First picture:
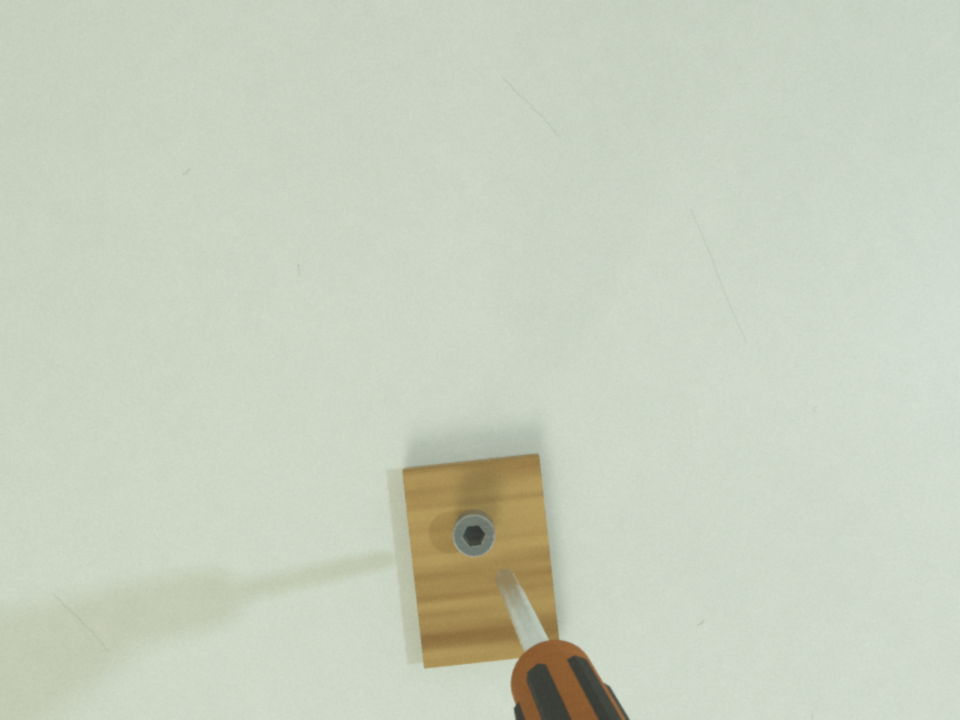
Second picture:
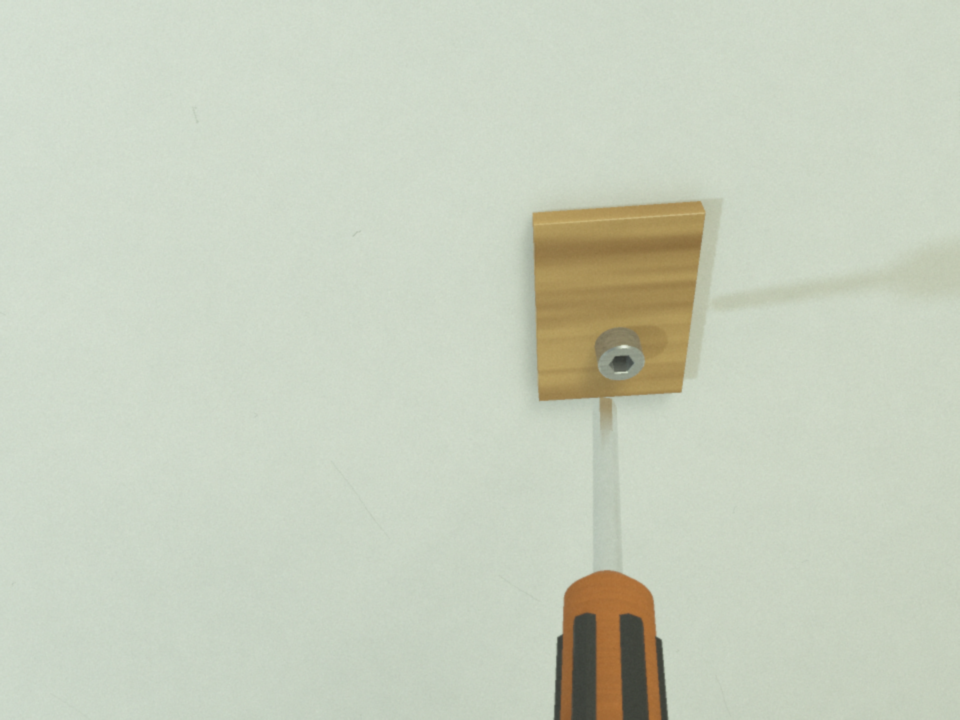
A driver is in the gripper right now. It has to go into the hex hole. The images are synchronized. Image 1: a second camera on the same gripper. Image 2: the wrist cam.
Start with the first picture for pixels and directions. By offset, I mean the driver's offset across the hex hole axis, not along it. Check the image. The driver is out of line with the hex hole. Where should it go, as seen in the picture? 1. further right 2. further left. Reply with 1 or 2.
2

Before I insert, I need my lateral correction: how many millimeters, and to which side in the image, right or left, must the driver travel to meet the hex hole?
6.9 mm, left

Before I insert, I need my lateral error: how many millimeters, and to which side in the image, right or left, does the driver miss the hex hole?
6.9 mm, right

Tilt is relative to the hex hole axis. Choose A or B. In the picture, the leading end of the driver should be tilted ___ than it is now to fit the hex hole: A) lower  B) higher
A

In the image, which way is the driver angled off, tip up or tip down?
Tip up

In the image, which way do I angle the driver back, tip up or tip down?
Tip down

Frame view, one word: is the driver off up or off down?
down

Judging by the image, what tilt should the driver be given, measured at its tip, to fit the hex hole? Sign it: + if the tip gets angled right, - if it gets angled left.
7.4°

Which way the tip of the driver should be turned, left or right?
It should be turned to the right.
